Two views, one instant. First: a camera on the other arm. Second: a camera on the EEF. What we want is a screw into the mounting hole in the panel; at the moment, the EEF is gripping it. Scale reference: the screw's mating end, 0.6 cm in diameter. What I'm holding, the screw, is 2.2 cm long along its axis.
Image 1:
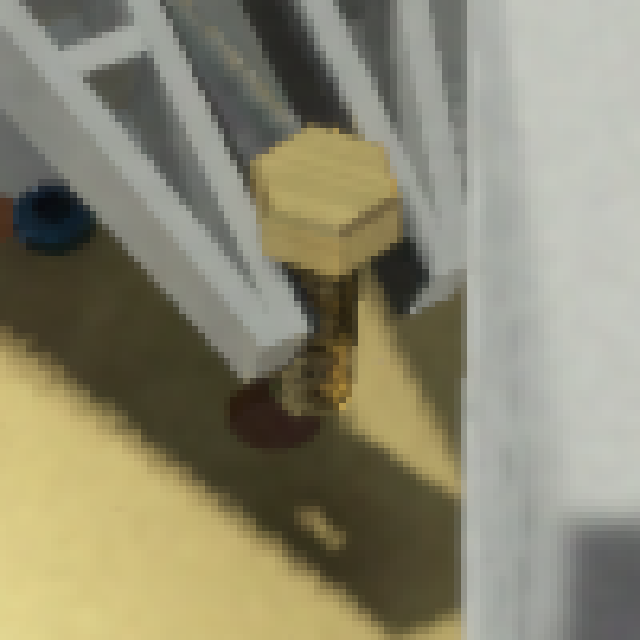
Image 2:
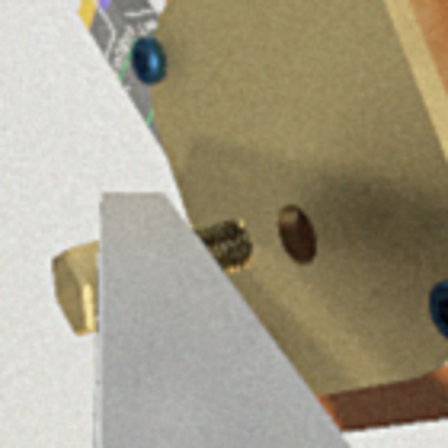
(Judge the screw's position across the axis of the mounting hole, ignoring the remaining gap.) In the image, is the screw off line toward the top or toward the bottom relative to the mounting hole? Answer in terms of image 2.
Toward the top

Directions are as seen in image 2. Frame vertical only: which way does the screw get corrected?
Toward the bottom

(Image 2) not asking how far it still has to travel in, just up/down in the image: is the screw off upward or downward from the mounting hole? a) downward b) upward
b

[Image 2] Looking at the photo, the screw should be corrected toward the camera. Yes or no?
Yes

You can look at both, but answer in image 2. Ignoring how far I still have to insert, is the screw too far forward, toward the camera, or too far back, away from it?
It's too far back.

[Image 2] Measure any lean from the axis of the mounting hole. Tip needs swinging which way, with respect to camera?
Away from the camera.

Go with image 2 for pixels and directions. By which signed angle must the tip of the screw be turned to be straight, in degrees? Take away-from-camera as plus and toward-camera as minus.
+3°
